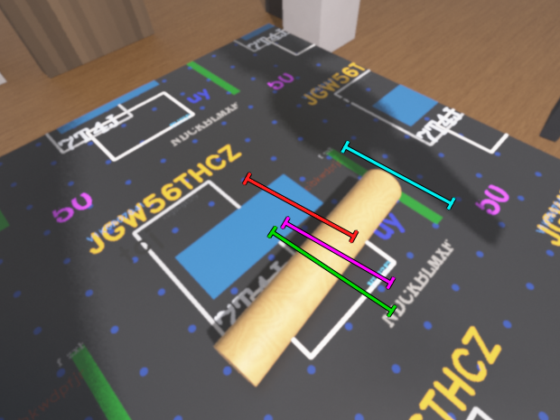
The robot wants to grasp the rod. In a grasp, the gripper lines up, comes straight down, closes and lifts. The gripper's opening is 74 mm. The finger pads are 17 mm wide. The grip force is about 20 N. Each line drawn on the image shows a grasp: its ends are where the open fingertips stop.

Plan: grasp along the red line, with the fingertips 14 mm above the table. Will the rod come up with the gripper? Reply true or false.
false
